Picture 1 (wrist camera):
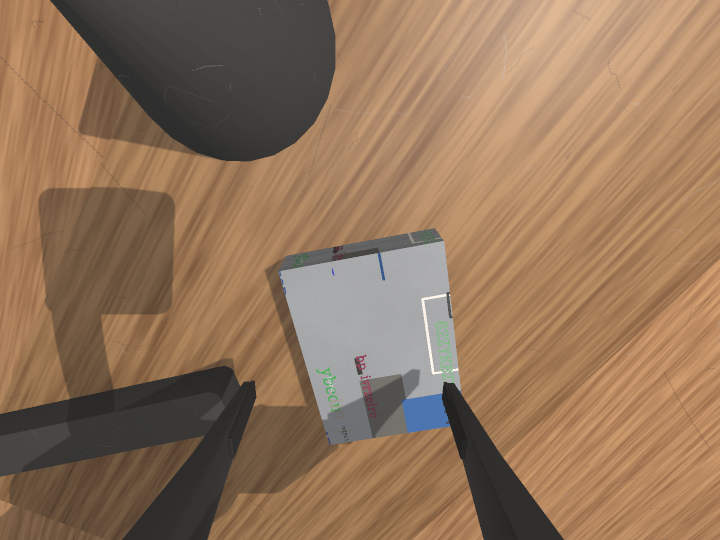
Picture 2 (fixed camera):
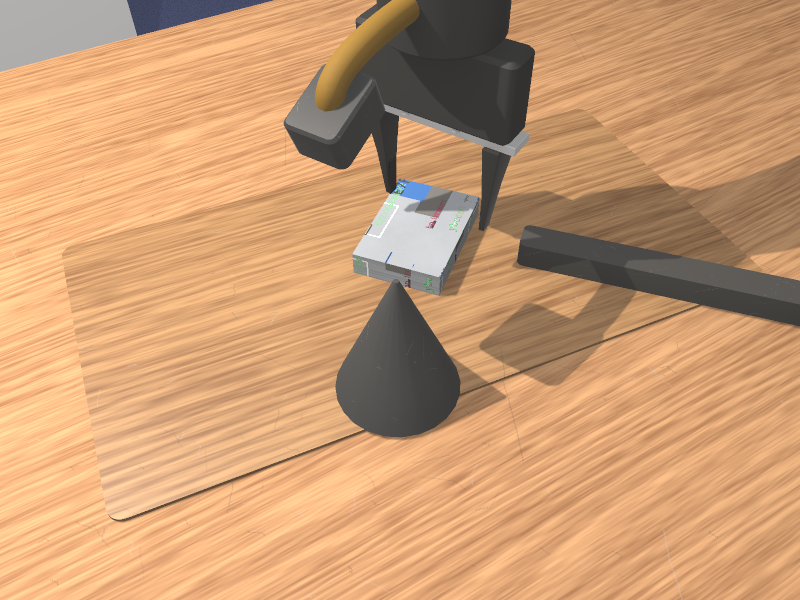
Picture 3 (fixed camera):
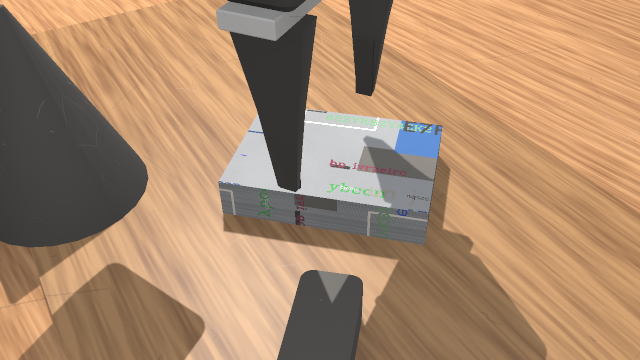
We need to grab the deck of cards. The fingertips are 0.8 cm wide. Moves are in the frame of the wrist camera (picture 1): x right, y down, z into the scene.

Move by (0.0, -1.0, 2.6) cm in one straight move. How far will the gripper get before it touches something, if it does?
About 1.7 cm

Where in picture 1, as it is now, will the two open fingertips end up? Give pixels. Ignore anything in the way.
(271, 345) and (428, 347)

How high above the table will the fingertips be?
0.7 cm
